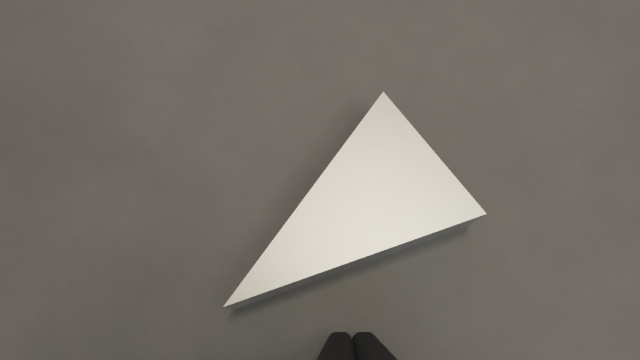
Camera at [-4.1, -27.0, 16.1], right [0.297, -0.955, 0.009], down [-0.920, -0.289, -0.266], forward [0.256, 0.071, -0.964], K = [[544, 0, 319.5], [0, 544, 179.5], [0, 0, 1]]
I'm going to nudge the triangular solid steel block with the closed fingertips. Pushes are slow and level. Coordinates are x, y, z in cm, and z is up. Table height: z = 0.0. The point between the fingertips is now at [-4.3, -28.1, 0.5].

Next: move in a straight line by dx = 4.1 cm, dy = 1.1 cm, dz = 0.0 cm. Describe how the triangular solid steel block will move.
It slides, and turns clockwise by about 25° (seen from above).

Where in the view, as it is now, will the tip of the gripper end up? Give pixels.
[354, 198]
